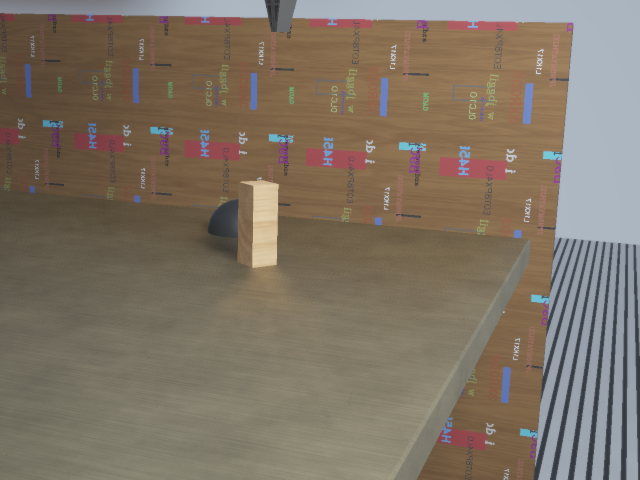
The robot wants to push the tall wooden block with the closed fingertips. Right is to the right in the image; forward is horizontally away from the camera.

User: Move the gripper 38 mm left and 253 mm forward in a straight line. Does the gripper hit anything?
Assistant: No
